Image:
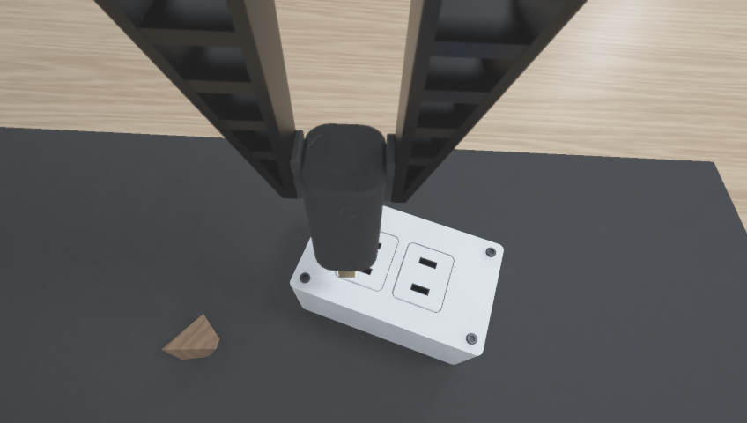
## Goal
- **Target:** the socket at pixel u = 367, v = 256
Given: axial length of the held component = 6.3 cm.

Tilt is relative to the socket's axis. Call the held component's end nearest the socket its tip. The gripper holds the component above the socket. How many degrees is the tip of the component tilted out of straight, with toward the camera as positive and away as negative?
+5.5°

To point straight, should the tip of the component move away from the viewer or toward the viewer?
away

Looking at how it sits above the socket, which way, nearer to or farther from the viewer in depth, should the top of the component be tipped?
Toward the viewer

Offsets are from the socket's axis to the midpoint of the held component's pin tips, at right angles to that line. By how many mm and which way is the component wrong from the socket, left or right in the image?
8 mm left

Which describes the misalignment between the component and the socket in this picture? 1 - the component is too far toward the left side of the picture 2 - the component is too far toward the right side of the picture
1

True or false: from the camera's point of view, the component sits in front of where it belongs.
True

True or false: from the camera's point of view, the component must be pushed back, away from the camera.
True

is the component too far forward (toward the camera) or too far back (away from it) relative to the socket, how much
too far forward, 8 mm

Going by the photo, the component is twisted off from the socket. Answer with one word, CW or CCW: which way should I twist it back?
CW

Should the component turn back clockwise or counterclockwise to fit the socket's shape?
clockwise

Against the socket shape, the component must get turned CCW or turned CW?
CW
